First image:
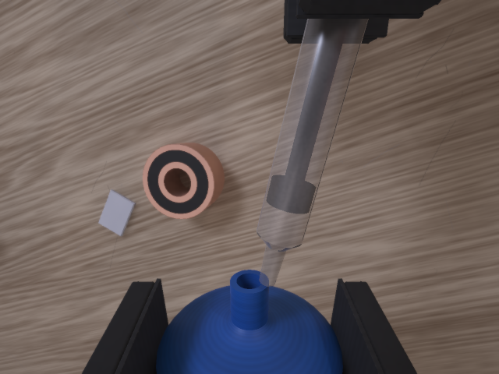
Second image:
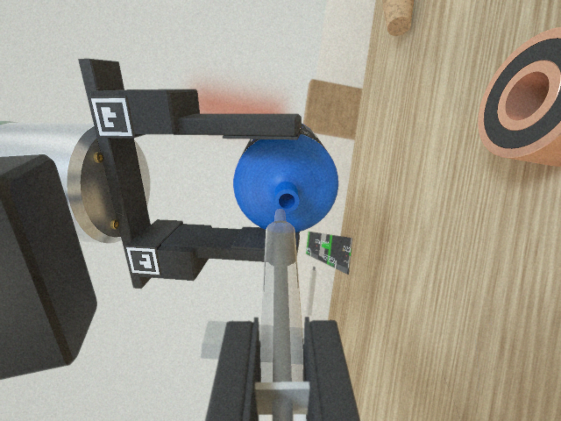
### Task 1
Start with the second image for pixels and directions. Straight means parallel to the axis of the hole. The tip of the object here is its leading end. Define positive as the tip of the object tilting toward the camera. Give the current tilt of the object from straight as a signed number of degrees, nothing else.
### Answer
12
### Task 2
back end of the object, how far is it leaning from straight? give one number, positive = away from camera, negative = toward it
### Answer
+12°
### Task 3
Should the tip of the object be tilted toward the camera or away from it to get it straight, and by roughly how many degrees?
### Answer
Away from the camera, 12°
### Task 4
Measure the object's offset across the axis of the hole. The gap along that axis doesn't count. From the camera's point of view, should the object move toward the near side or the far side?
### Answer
Toward the near side.
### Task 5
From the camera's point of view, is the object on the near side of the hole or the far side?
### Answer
The far side.
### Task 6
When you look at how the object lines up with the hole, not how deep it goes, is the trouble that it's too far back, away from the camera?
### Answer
Yes
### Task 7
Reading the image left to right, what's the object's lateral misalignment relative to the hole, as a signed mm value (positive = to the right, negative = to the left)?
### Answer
-3.1 mm
